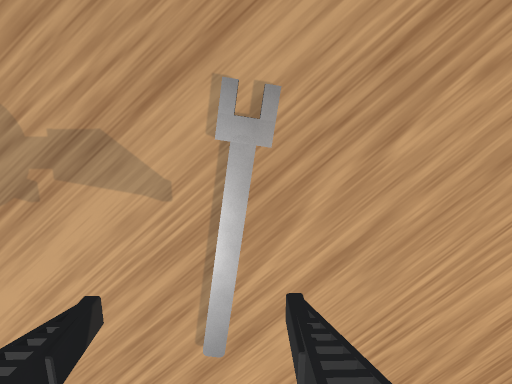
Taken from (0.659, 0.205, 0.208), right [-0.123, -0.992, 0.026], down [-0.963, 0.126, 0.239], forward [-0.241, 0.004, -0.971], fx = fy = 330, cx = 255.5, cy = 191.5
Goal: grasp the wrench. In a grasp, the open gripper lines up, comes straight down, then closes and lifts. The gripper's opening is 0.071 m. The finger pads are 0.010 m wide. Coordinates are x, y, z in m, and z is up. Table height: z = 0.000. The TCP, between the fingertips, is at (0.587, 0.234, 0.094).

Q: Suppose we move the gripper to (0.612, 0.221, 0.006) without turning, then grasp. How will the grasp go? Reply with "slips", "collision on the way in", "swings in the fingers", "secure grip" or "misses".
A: secure grip

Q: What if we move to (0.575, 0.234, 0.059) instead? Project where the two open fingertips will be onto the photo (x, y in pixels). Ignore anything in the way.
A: (138, 289) and (280, 287)

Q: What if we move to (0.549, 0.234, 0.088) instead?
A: (128, 379) and (292, 375)

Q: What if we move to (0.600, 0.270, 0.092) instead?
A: (6, 289) and (192, 286)

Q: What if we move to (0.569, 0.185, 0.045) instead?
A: (239, 275) and (368, 273)

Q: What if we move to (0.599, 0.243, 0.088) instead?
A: (80, 278) and (259, 276)

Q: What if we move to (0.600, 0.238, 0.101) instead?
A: (76, 290) and (275, 288)

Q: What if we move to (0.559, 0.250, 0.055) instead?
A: (117, 317) and (253, 315)
